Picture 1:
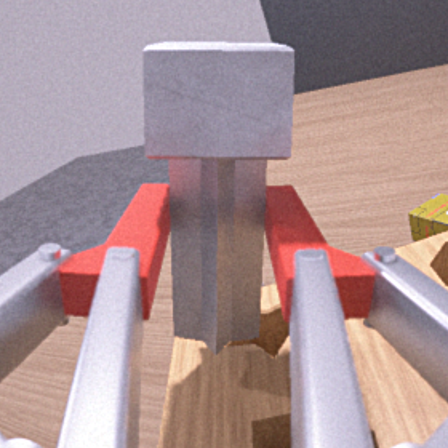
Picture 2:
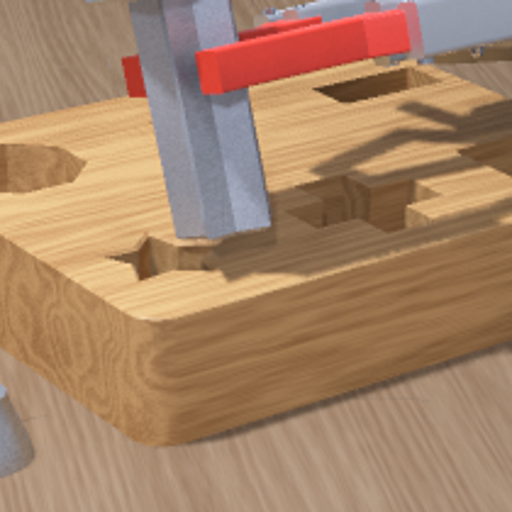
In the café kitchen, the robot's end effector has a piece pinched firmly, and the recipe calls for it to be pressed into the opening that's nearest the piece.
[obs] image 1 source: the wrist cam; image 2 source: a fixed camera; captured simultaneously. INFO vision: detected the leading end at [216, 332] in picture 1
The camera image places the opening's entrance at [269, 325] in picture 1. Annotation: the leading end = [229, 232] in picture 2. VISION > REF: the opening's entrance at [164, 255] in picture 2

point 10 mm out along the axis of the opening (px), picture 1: [262, 302]
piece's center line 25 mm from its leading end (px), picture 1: [217, 263]
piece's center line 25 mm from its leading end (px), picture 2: [210, 136]
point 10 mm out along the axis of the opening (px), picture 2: [163, 219]
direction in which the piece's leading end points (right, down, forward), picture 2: [0.17, 0.94, 0.31]
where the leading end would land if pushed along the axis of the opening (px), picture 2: [230, 265]
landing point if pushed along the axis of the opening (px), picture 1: [224, 353]
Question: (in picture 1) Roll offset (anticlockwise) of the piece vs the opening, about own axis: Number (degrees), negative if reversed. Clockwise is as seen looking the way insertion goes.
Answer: +1
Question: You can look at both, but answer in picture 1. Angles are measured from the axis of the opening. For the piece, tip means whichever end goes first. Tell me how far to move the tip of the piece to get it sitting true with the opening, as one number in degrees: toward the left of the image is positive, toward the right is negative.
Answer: -17°
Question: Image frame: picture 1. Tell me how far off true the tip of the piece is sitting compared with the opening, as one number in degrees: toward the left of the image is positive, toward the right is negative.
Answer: 17°
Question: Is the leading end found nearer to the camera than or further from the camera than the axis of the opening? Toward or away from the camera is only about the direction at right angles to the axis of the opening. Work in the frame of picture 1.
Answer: nearer
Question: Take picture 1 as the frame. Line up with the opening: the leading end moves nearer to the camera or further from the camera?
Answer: further
